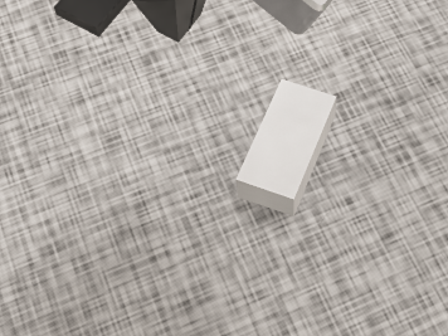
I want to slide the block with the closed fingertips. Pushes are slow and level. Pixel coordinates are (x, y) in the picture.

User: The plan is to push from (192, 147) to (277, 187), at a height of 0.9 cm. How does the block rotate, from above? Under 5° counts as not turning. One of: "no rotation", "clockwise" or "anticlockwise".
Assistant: anticlockwise
